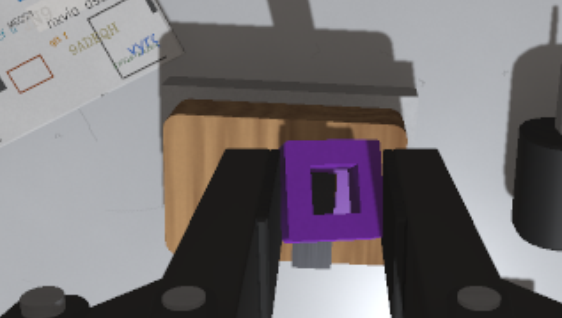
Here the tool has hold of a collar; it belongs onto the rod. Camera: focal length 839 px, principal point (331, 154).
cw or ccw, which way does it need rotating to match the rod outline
cw
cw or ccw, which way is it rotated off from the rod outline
ccw
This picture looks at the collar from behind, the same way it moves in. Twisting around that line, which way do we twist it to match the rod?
Clockwise.
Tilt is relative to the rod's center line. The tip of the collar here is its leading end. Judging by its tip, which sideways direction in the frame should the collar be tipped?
Right
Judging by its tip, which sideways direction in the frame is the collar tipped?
Left
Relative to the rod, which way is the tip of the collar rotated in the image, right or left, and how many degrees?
Left, 13.1 degrees
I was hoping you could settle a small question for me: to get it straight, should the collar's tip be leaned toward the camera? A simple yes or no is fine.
Yes
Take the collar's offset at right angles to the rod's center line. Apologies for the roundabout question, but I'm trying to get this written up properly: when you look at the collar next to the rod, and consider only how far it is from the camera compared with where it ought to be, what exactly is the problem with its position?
It's too close to the camera
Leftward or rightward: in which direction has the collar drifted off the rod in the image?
Rightward
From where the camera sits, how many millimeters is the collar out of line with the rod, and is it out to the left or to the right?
2 mm, to the right
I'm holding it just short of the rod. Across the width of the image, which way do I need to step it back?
To the left.
